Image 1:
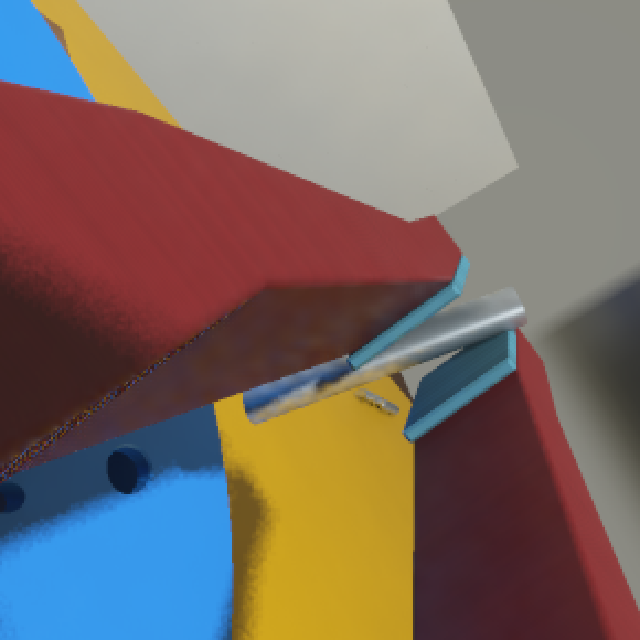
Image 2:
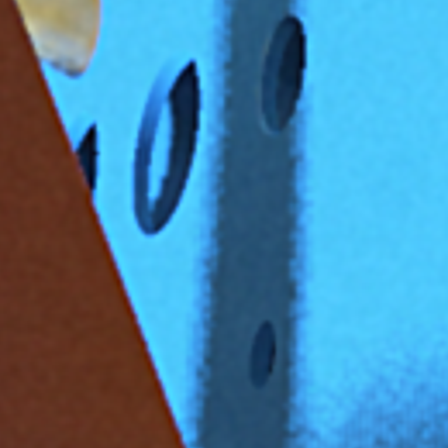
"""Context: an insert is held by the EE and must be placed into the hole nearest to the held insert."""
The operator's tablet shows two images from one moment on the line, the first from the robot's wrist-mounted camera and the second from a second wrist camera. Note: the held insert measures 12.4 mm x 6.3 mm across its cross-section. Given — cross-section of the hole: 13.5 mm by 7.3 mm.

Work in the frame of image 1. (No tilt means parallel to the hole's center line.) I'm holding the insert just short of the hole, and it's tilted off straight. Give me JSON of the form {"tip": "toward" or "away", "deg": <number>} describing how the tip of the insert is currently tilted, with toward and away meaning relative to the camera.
{"tip": "toward", "deg": 4}
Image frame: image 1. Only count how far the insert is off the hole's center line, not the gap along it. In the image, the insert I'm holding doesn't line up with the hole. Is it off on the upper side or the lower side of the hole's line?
upper
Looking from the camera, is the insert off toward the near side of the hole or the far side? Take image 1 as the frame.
Near side
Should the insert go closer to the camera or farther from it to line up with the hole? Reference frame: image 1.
Farther
